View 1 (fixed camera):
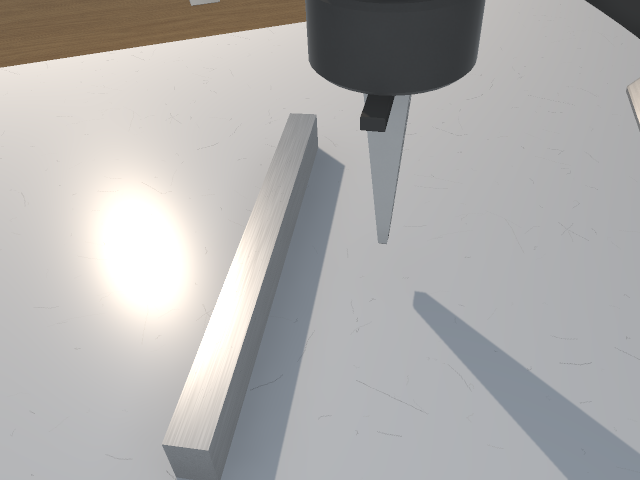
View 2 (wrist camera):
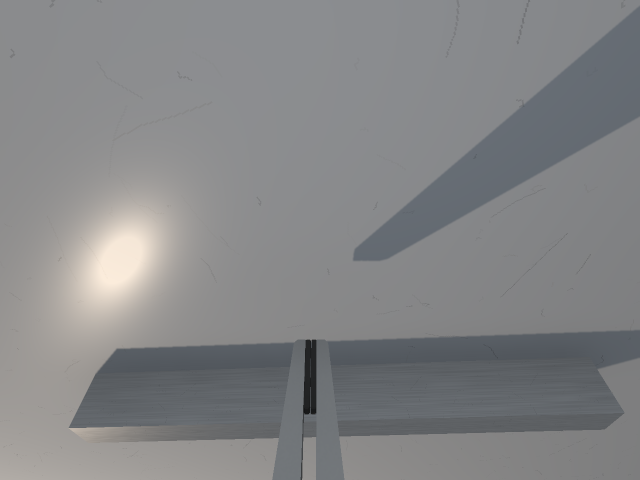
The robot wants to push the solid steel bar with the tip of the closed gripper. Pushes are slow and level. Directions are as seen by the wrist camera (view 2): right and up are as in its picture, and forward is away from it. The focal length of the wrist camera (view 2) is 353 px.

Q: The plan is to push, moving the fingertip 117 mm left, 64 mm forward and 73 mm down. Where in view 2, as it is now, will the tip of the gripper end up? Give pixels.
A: [101, 440]

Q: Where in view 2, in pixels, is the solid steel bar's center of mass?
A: [337, 400]

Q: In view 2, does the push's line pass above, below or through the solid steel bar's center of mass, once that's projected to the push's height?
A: Above it

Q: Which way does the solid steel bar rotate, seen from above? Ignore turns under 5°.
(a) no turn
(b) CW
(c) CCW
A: c

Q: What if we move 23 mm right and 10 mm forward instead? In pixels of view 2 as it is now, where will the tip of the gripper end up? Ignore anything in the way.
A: [368, 335]
